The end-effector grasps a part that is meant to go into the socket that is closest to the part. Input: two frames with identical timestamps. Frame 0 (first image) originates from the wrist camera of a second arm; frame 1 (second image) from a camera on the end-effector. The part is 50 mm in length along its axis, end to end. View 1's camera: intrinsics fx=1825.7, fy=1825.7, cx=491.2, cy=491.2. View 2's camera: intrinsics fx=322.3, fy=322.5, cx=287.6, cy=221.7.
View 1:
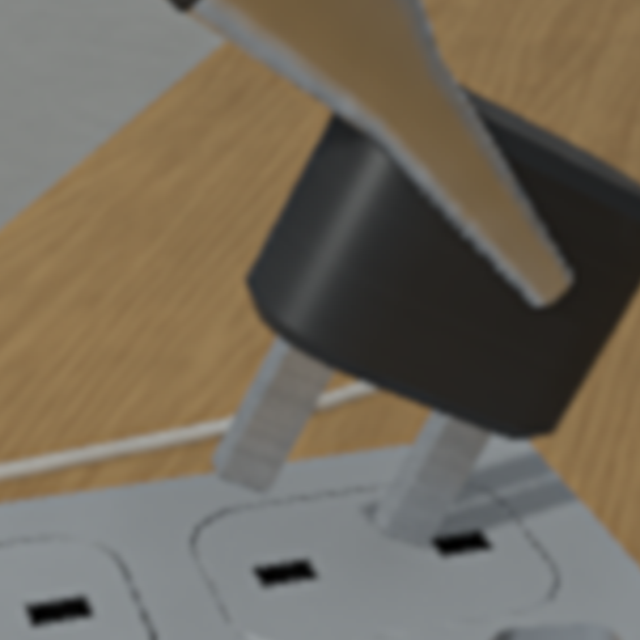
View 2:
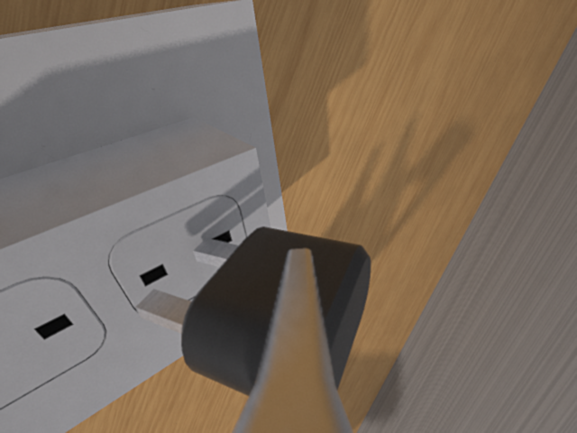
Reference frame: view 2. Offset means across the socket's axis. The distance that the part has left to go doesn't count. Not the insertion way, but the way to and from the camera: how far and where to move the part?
3 mm farther from the camera
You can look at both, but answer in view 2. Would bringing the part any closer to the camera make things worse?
Yes
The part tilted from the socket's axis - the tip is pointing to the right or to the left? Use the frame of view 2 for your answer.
Left
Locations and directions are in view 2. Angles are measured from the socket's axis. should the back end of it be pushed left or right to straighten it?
left
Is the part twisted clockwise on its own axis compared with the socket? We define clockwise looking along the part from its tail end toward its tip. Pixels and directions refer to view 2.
Yes
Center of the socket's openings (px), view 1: (375, 557)
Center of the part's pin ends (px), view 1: (320, 508)
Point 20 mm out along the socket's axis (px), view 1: (380, 407)
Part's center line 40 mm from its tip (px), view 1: (488, 206)
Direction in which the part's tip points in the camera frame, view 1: [-0.49, 0.83, 0.26]
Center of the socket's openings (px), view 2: (189, 256)
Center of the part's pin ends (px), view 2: (175, 273)
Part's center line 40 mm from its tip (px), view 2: (309, 313)
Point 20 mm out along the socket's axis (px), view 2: (219, 294)
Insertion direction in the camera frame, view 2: [-0.60, -0.42, 0.69]
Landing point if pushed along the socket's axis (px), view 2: (167, 261)
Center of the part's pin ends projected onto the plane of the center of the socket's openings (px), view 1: (319, 556)
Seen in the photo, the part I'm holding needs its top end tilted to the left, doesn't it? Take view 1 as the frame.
Yes
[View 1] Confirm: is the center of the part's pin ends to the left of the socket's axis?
Yes
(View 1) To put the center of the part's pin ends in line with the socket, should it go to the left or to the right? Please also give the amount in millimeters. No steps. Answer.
Right, 7 mm
